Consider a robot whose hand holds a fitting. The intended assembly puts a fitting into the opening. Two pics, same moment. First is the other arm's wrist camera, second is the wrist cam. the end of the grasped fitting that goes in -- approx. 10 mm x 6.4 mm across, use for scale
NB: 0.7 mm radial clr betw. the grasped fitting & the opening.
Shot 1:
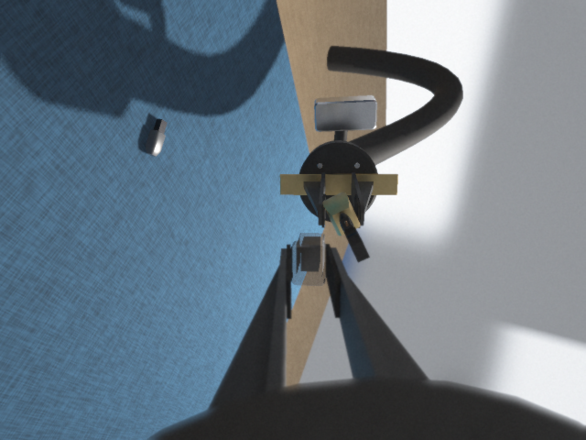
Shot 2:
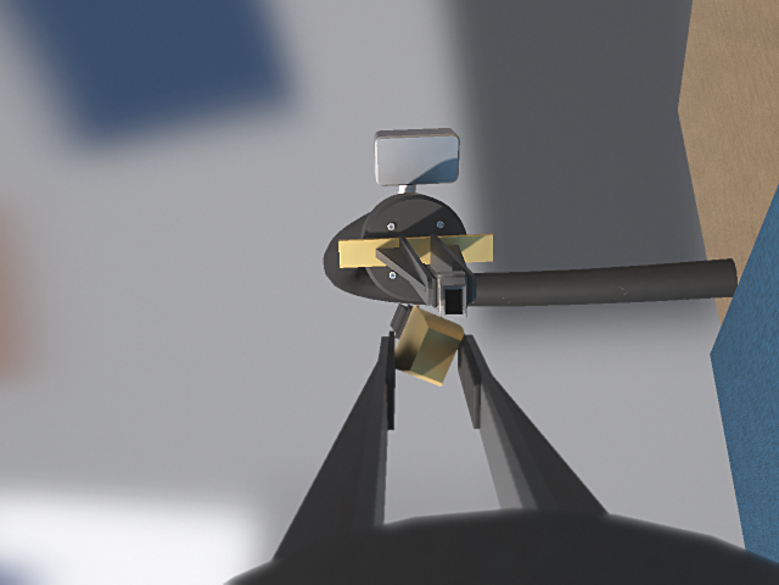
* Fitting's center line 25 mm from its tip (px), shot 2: [410, 327]
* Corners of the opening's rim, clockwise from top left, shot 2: [444, 289], [463, 289], [462, 314], [444, 314]
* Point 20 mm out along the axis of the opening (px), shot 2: [457, 314]
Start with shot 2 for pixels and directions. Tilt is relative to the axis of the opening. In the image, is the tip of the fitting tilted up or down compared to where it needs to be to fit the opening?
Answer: down
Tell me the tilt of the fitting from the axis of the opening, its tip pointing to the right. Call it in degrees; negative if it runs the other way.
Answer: -10
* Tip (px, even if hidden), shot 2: [401, 316]
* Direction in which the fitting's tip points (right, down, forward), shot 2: [-0.12, -0.13, 0.98]
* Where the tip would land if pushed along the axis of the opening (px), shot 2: [401, 311]
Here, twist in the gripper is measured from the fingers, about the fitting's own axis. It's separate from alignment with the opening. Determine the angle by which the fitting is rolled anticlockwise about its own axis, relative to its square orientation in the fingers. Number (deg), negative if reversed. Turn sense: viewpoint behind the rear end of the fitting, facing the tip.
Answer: -25
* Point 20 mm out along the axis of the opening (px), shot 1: [315, 235]
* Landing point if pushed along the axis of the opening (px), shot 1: [361, 257]
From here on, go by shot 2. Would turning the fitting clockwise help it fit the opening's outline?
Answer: No.
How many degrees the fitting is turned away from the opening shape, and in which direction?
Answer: 25° clockwise
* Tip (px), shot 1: [360, 252]
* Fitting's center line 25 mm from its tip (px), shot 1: [350, 232]
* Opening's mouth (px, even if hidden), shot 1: [312, 248]
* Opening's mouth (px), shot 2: [453, 302]
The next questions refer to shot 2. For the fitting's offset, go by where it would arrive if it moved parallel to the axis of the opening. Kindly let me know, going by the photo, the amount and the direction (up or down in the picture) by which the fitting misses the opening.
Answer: Down, 5 mm
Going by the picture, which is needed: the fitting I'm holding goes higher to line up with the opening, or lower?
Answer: higher
